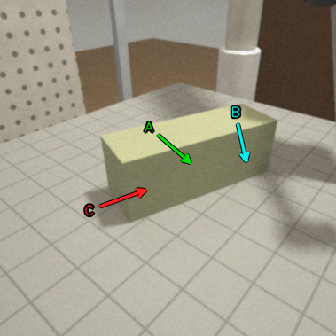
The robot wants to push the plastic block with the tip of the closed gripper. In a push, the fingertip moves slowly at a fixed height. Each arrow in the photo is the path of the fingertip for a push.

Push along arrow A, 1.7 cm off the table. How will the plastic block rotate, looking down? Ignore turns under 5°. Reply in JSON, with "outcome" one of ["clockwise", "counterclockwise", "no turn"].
{"outcome": "no turn"}
